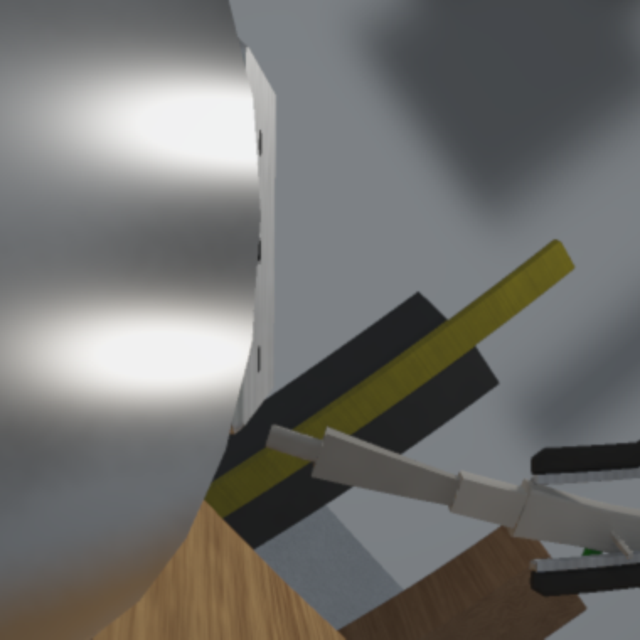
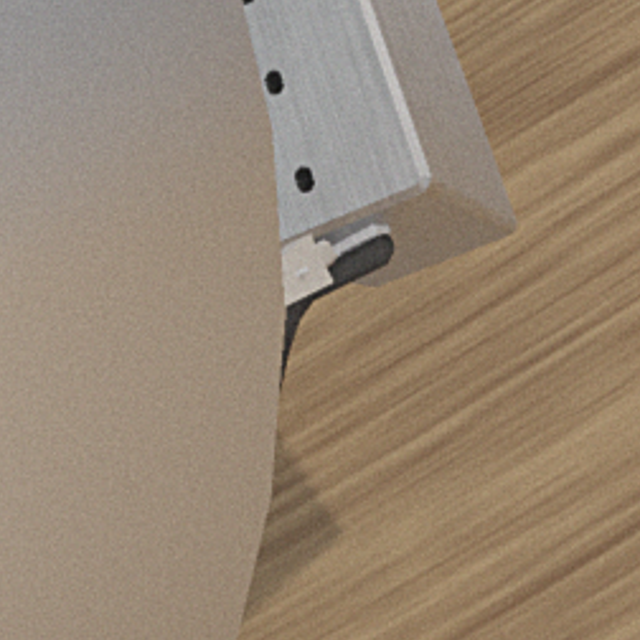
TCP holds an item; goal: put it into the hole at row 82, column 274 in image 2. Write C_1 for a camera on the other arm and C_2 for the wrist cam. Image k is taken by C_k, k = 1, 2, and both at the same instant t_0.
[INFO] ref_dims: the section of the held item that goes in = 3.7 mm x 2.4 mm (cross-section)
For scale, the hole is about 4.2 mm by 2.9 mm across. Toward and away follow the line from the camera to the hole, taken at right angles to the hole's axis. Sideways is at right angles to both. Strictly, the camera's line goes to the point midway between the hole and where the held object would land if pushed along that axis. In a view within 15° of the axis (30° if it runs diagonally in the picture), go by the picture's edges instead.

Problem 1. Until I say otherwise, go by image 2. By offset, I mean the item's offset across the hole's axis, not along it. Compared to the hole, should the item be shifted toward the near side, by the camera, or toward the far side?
Toward the far side, 19.5 mm.
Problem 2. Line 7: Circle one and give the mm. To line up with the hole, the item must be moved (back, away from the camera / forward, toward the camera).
Back, away from the camera, 19.5 mm
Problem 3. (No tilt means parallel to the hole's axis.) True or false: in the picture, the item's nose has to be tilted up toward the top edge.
False
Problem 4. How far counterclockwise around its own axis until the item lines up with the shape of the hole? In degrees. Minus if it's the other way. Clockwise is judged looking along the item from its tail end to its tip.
-2.5
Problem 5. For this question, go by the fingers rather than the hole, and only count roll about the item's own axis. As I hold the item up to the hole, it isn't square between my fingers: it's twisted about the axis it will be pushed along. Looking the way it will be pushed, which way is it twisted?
Counterclockwise
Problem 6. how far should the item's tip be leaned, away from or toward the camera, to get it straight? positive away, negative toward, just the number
-13.3°
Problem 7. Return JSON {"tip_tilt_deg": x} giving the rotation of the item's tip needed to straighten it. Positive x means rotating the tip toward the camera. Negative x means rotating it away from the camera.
{"tip_tilt_deg": 13.3}
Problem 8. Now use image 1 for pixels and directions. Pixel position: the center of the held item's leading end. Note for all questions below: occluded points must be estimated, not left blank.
(268, 435)
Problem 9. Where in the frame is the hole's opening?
(259, 250)
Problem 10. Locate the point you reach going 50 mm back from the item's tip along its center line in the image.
(567, 519)
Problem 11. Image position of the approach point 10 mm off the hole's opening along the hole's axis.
(325, 251)
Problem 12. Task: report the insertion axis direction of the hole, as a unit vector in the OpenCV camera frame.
[-1.00, 0.00, 0.10]
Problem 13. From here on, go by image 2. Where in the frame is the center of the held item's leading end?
(326, 252)
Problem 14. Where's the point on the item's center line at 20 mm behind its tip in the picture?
(284, 280)
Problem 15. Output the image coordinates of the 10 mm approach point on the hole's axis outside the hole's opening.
(243, 66)
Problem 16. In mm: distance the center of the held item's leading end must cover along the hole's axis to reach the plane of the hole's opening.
1.5 mm
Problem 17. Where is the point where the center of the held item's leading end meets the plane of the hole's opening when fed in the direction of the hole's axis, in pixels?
(330, 253)
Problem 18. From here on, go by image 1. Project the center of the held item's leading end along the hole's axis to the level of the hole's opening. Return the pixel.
(259, 435)
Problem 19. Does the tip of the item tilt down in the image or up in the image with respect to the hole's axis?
Up
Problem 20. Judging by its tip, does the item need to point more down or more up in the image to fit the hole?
down
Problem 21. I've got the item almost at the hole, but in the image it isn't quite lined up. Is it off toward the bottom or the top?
bottom
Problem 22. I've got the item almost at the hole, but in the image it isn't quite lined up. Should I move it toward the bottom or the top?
top
